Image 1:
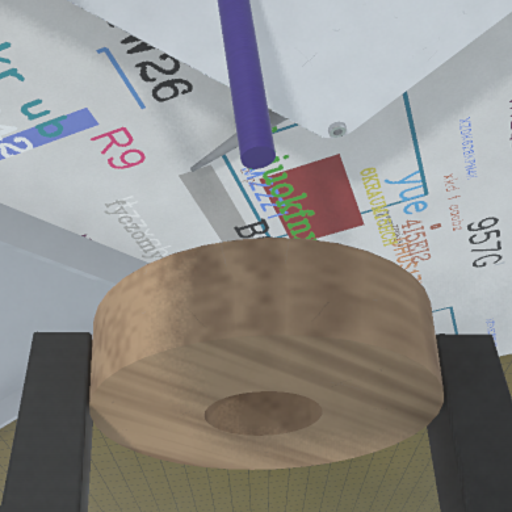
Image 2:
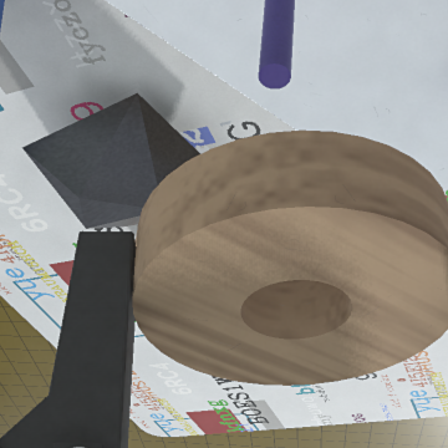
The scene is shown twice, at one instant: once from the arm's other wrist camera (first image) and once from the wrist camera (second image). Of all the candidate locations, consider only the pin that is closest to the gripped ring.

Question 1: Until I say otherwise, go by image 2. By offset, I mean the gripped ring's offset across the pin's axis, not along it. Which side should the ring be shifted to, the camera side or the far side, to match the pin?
The camera side, 3.5 mm.

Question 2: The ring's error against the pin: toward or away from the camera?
Away

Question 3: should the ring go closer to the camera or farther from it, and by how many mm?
closer to the camera, 3.5 mm

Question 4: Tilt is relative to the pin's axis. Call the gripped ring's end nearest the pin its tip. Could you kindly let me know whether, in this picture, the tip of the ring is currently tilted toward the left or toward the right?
The tip is tilted toward the left.

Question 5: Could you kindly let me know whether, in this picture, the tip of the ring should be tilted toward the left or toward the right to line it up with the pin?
The tip should be tilted toward the right.

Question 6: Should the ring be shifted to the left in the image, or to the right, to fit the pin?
It should be shifted to the left.
